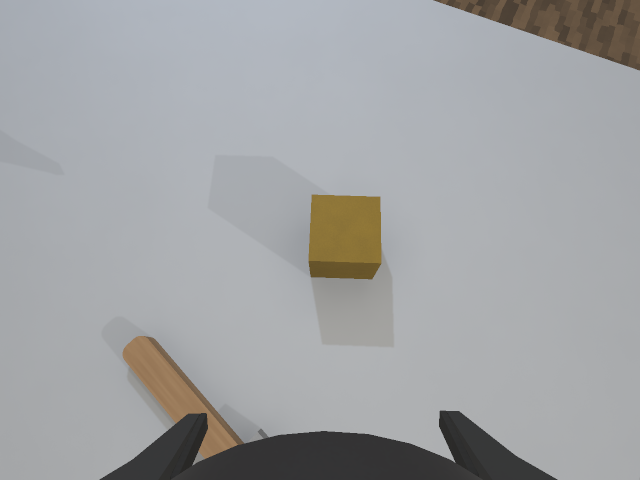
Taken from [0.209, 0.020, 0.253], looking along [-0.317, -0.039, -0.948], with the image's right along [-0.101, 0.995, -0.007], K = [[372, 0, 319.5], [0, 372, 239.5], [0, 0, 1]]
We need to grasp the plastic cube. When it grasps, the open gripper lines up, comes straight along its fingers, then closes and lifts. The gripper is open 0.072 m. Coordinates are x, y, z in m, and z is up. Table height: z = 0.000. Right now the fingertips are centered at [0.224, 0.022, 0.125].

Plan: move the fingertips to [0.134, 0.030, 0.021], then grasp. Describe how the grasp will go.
It's held firmly, and lifts cleanly.

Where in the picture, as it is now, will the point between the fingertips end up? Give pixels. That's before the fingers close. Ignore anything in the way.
[349, 247]

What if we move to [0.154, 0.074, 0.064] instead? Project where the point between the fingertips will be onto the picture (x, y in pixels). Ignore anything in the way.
[435, 266]

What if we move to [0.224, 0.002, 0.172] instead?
[221, 440]
